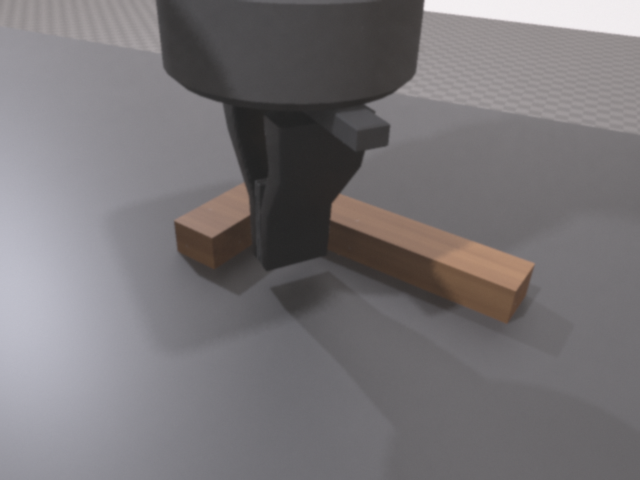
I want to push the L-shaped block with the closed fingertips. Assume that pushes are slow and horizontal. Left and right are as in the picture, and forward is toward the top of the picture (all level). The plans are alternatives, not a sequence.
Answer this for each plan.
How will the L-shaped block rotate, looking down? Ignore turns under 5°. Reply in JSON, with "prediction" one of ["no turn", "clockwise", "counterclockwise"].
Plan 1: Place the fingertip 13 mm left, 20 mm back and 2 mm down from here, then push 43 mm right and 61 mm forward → {"prediction": "clockwise"}
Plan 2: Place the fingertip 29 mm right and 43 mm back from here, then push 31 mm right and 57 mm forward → {"prediction": "counterclockwise"}
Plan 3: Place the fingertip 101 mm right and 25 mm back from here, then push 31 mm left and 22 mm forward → {"prediction": "no turn"}
